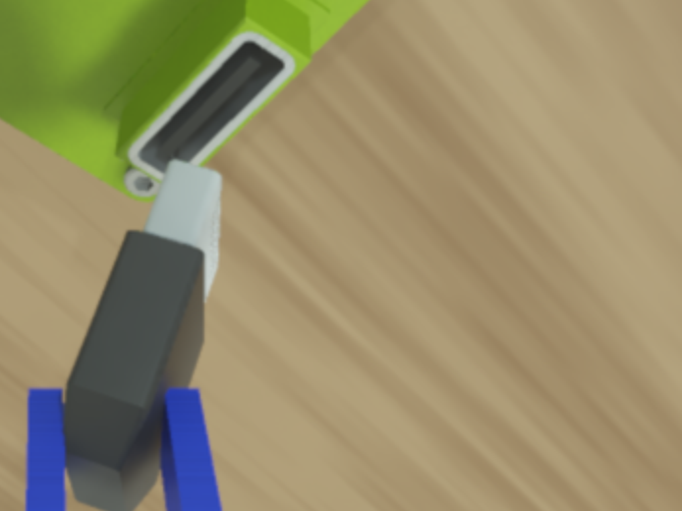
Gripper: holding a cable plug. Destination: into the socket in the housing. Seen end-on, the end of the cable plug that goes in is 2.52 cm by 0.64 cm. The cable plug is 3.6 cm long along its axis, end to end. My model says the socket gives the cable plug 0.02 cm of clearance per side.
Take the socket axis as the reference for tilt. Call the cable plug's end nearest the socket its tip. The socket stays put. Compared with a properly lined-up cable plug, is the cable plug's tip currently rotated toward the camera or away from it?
The tip is rotated 20° toward the camera.
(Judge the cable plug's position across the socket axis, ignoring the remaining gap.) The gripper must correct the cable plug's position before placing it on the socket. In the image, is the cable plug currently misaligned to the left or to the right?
To the left
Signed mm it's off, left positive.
0.6 mm
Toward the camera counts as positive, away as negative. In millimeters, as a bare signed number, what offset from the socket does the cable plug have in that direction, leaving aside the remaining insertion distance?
-3.0
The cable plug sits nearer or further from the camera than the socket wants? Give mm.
Further, 3.0 mm.
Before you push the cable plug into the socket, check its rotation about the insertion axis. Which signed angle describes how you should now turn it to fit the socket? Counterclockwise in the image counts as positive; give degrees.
-34°
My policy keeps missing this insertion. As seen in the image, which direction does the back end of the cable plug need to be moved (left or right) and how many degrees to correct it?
Right, 14 degrees
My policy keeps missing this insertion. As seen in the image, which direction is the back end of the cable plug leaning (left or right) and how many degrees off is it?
Left, 14 degrees
